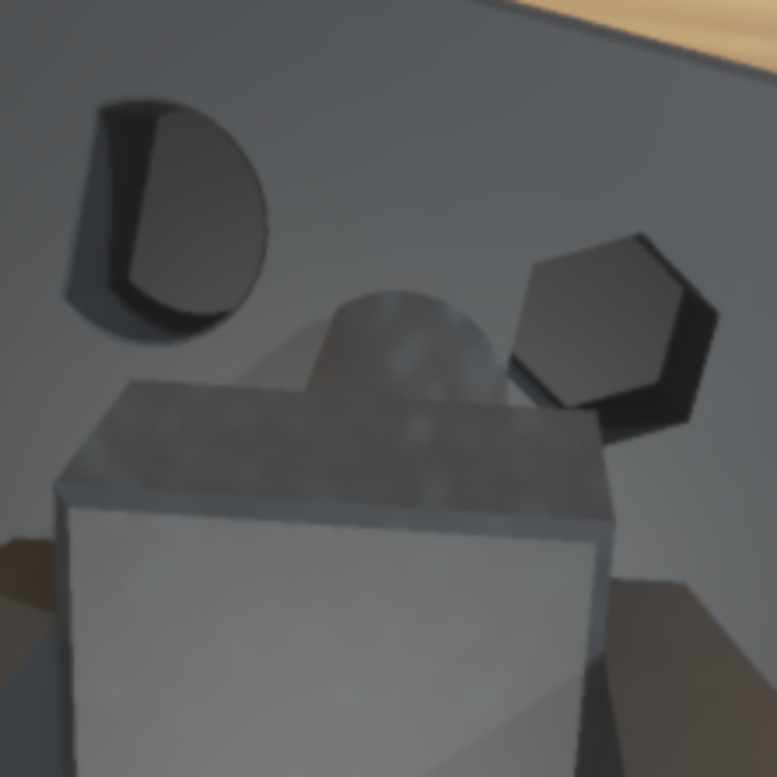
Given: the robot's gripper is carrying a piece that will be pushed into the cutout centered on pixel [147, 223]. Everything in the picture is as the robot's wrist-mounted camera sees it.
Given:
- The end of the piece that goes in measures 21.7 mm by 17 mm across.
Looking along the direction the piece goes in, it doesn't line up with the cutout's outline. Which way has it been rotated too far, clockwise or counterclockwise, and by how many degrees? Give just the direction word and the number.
counterclockwise 10.2
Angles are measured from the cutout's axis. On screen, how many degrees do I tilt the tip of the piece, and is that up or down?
7.1°, down
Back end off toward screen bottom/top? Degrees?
Toward screen bottom, 7.1°
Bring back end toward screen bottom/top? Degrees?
Toward screen top, 7.1°
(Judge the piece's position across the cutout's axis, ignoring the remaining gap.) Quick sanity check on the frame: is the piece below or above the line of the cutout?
Below
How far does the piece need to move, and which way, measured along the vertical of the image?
16.5 mm toward the top
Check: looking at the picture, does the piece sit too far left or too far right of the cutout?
Too far right
